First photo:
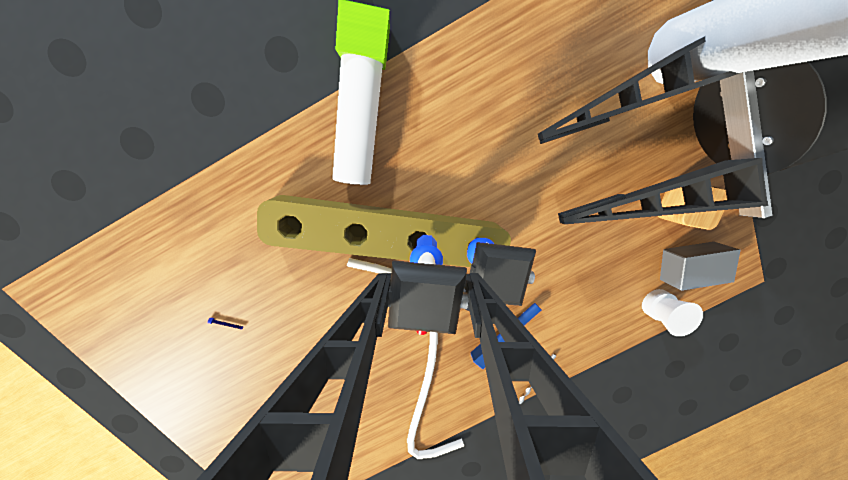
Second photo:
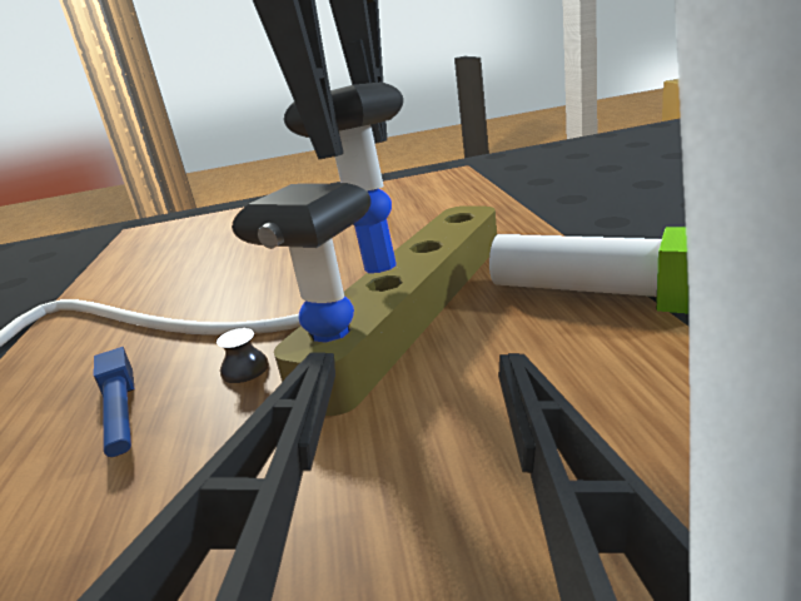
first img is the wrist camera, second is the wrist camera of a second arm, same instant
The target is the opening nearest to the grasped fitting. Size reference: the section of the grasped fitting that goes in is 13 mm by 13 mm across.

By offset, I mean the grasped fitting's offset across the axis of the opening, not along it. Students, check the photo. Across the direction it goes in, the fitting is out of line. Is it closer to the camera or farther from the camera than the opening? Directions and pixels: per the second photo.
Closer
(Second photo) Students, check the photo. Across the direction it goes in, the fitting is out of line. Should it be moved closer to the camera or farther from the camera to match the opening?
Farther
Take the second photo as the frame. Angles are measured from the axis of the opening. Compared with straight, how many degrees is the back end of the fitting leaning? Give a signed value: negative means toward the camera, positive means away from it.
+8°
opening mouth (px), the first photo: [419, 241]
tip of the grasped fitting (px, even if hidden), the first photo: [426, 243]
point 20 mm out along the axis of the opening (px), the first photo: [421, 251]
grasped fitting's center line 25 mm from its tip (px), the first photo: [426, 260]
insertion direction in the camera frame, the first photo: [-0.09, -0.29, 0.95]
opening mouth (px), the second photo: [384, 283]
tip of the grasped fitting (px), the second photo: [380, 268]
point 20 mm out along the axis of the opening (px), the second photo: [377, 240]
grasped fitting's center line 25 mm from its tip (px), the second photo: [368, 211]
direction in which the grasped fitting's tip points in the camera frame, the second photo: [0.20, 0.94, 0.29]
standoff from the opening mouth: 8.9 mm
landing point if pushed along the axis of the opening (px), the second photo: [384, 287]
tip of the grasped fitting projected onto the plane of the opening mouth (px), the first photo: [425, 239]
